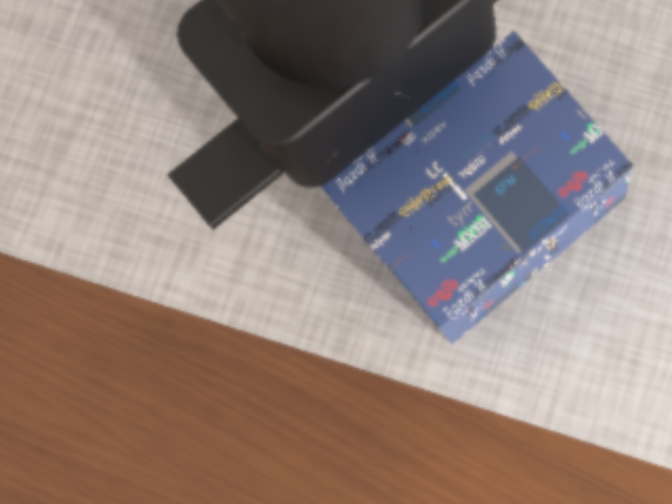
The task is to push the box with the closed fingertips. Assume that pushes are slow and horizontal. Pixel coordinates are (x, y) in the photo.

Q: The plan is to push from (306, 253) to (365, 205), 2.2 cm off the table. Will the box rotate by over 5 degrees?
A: Yes
